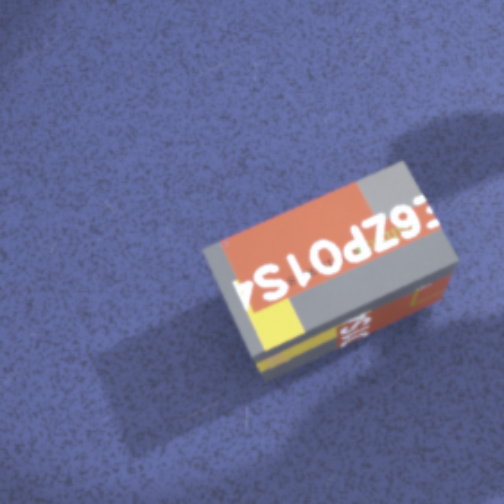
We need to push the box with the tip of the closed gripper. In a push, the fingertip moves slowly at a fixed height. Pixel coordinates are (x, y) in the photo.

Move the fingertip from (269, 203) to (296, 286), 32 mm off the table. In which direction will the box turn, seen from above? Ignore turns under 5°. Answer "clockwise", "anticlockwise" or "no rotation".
anticlockwise
